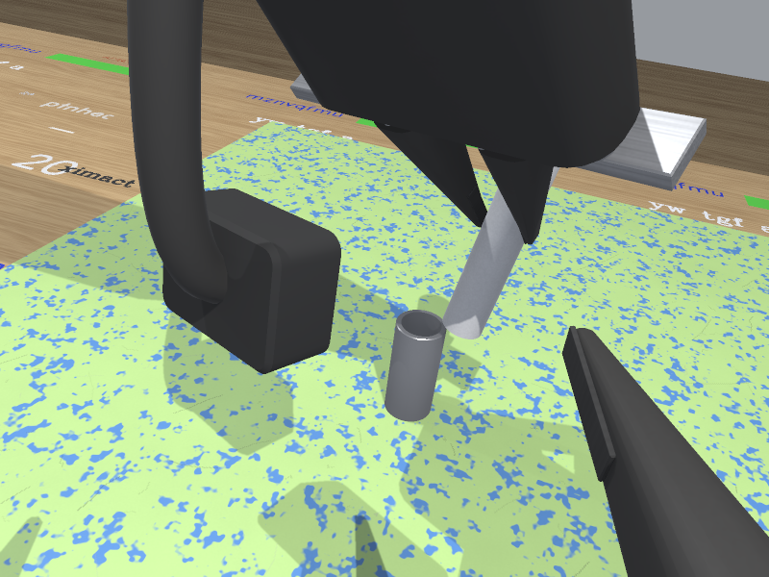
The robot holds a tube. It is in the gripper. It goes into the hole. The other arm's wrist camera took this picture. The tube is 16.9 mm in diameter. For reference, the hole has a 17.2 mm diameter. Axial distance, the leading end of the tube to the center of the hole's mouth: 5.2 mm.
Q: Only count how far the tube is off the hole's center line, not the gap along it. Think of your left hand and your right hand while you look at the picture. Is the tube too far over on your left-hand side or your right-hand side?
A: It's too far over on the right-hand side.

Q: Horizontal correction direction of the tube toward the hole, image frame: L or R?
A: L

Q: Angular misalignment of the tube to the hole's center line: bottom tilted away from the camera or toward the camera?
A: toward

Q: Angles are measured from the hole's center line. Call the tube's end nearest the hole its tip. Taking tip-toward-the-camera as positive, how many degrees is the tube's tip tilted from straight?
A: 2 degrees

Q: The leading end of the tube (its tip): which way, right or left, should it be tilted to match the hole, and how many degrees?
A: Right, 10°

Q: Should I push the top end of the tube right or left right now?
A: Left

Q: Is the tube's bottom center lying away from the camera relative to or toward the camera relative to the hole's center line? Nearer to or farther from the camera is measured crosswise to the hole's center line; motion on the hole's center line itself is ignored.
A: toward

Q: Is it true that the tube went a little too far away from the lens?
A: No
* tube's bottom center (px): (461, 325)
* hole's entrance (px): (421, 323)
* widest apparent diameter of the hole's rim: 41 px
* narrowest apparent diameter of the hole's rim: 24 px
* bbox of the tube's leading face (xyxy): [442, 313, 481, 339]
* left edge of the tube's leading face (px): (442, 319)
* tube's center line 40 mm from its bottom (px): (499, 242)
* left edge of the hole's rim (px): (401, 319)
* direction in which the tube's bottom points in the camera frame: [-0.28, 0.80, 0.52]
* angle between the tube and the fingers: 45°
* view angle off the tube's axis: 58°
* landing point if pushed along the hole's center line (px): (459, 336)
